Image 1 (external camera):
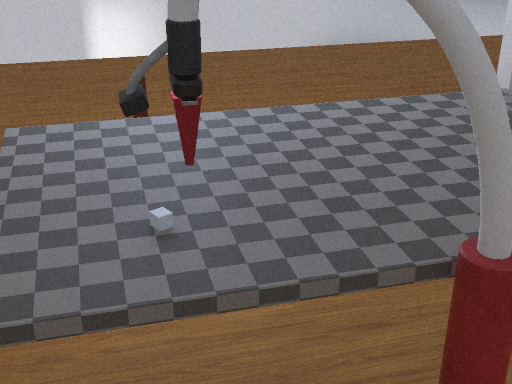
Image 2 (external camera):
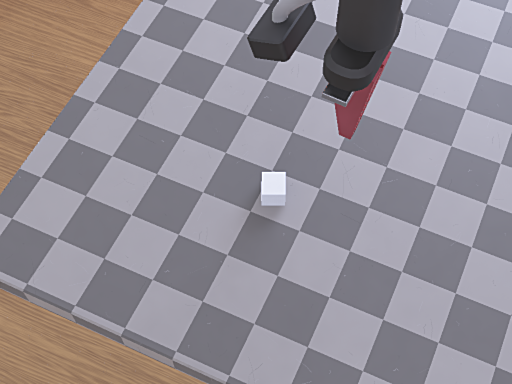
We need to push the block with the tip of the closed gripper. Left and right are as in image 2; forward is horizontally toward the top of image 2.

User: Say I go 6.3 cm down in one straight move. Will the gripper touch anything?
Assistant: No.
